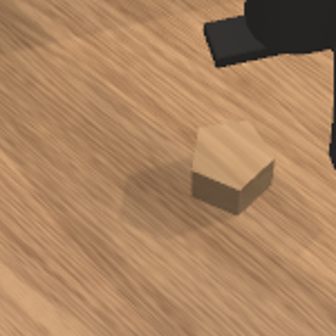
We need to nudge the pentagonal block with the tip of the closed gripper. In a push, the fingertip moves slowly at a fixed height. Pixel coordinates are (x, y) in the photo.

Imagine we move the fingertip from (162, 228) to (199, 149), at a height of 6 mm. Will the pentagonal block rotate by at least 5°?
Yes.
